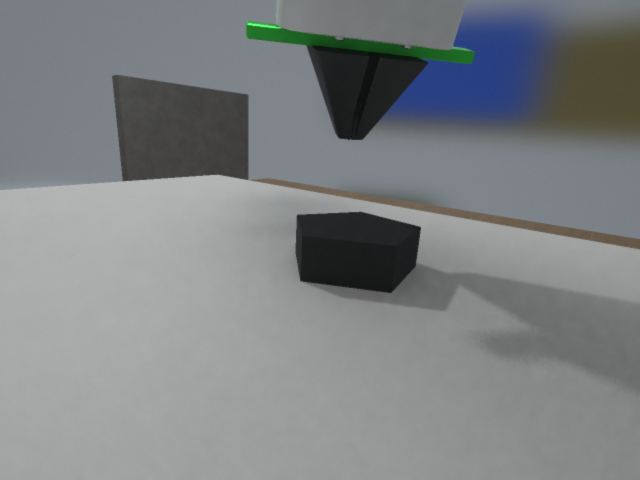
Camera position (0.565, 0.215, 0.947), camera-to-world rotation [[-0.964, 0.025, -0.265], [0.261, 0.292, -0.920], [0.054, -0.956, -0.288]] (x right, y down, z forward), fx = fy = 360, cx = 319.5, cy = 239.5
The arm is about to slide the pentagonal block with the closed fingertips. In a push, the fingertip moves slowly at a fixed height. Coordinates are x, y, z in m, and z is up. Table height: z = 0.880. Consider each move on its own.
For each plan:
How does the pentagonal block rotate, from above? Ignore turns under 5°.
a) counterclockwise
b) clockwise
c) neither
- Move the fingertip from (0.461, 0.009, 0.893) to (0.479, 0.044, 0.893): b
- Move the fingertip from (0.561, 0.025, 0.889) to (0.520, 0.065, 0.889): a
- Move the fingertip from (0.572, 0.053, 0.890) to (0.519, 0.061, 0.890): a
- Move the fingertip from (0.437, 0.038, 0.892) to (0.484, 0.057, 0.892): b
